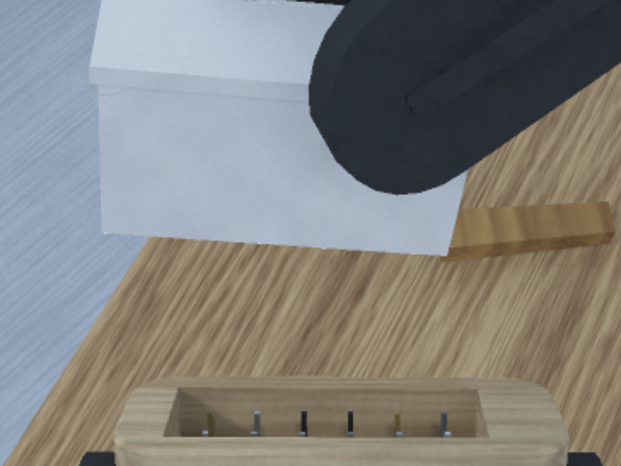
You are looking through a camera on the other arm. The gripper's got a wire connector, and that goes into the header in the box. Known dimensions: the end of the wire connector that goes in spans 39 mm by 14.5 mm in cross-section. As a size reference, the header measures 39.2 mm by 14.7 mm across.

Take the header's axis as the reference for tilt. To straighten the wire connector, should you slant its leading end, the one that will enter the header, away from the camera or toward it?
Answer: toward

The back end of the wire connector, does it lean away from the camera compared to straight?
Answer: No

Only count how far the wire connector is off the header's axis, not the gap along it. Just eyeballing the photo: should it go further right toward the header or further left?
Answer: It should go further right.

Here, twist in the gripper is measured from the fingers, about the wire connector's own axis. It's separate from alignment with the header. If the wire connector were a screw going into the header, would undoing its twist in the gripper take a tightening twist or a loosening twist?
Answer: It would take a loosening twist of 24 degrees.

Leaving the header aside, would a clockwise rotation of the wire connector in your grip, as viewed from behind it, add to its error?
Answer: Yes

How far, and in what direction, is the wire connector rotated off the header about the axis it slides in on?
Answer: 4 degrees counterclockwise

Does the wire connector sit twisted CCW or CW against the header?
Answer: It sits twisted 4° CCW.

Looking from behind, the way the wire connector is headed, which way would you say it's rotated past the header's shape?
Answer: Counterclockwise.

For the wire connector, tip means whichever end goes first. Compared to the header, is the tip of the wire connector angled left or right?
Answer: Left.
